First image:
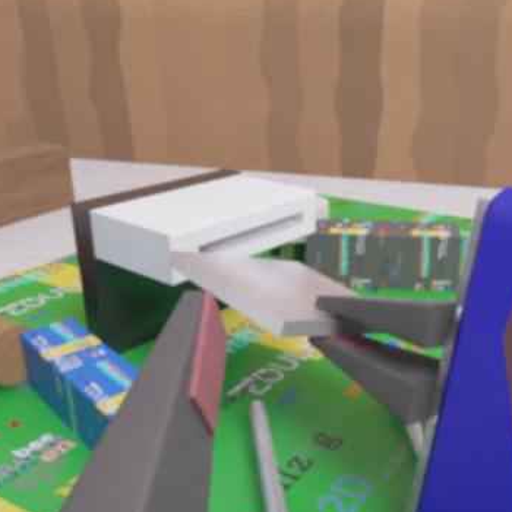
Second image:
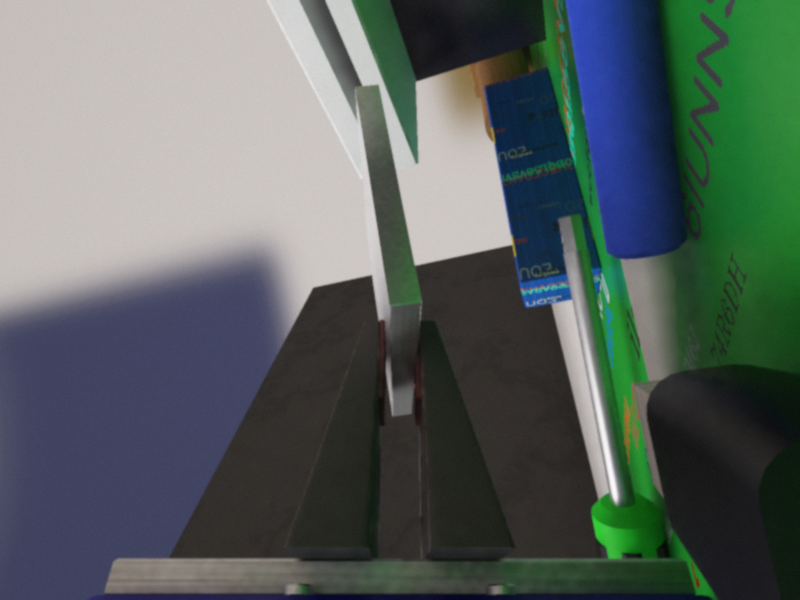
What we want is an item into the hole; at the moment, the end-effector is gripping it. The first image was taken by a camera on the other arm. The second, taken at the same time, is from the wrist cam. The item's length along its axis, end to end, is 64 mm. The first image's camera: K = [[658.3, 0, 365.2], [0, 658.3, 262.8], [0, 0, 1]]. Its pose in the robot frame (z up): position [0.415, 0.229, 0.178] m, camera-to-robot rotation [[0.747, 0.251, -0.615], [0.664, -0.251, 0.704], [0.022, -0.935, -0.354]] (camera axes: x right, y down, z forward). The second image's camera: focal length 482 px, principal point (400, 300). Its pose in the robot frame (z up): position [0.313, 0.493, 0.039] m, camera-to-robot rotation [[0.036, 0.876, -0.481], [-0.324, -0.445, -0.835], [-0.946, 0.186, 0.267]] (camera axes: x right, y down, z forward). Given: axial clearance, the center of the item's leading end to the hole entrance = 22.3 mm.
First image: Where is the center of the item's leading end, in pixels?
(238, 263)

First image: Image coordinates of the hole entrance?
(255, 233)

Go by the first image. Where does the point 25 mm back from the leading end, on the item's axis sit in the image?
(278, 286)

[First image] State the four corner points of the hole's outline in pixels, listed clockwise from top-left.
(198, 245), (303, 210), (303, 223), (199, 260)

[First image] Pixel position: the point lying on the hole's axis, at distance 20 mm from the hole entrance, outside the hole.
(287, 242)

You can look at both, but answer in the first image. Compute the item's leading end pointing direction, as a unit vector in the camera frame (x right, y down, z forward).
[-0.73, -0.36, 0.58]

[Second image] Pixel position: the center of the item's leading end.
(372, 183)

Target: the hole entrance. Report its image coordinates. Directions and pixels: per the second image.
(332, 45)

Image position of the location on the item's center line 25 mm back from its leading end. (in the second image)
(383, 247)

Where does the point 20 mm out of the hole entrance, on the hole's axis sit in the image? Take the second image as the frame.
(326, 85)

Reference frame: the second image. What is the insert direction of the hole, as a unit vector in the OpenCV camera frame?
[0.00, -0.82, 0.57]

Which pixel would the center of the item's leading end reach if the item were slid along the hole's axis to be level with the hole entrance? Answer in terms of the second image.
(374, 138)

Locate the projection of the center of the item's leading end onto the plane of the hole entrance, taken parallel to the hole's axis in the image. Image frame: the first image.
(201, 251)

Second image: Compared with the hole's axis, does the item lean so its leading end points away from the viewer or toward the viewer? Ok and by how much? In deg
3 degrees toward

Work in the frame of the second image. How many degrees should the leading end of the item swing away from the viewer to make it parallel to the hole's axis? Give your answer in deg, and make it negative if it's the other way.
3

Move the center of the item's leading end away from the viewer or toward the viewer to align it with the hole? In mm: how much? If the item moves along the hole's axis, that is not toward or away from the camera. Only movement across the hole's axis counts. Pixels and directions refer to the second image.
29.1 mm toward

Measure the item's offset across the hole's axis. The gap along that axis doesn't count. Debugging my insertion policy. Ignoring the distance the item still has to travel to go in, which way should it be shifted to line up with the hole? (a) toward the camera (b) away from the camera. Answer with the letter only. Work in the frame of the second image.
a

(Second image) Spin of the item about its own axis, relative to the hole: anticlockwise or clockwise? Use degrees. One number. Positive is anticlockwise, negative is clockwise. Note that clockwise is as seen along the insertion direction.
-19

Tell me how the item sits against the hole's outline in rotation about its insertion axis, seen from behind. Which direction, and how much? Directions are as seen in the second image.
Clockwise, 19 degrees

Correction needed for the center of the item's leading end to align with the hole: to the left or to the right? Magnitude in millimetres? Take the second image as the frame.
15.4 mm left

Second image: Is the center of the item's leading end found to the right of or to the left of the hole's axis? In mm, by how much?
15.4 mm right

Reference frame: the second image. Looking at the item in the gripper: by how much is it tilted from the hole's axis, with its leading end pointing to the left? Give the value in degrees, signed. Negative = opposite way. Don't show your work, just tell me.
9

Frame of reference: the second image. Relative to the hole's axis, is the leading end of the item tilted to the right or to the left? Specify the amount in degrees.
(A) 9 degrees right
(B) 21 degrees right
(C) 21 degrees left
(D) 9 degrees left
D

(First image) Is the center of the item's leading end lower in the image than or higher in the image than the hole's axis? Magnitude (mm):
14.6 mm lower

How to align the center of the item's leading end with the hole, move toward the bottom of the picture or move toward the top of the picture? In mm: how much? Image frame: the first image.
14.6 mm up
